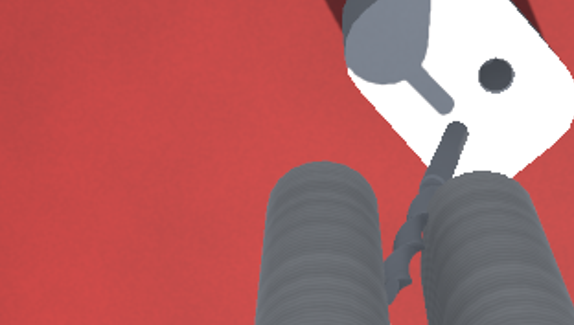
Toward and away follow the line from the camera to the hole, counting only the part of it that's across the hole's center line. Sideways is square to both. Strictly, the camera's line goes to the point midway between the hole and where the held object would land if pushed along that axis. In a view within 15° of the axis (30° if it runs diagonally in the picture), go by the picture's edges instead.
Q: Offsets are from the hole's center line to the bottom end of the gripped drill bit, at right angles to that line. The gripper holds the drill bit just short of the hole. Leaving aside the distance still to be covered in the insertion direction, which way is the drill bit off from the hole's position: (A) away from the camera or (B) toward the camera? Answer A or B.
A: A
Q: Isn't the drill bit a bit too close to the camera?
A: No
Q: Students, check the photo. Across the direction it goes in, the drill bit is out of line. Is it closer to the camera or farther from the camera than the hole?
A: Farther
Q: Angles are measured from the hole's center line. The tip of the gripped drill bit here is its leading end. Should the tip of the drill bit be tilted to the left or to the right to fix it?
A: The tip should be tilted to the left.
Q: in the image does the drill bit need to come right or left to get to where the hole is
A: right
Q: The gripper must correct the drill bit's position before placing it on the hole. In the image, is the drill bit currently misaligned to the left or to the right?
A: To the left
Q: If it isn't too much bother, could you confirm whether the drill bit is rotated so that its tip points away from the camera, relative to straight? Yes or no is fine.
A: Yes
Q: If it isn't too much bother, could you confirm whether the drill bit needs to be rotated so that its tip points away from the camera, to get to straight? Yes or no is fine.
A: No
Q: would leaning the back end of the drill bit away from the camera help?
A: yes
